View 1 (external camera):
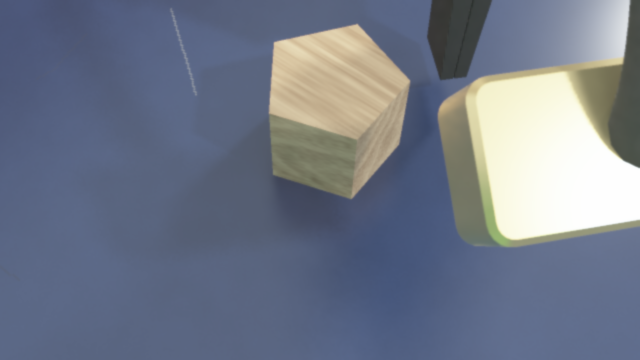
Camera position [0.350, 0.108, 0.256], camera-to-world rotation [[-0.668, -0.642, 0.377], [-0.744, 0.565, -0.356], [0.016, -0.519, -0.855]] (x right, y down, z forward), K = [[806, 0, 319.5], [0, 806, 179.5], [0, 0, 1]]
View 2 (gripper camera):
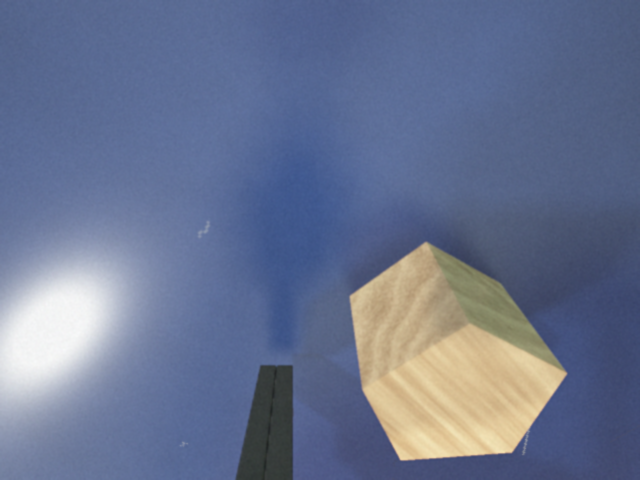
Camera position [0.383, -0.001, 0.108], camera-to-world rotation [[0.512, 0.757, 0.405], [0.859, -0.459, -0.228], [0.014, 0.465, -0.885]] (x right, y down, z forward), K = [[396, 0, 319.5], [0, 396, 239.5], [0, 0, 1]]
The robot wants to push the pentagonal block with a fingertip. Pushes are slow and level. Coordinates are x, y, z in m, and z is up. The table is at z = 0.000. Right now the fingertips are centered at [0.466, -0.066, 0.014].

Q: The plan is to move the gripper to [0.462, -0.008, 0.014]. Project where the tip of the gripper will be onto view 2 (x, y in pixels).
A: [434, 306]

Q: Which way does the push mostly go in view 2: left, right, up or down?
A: right

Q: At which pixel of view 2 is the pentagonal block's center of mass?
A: [440, 349]

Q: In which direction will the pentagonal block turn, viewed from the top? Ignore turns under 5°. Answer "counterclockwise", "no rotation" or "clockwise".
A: clockwise
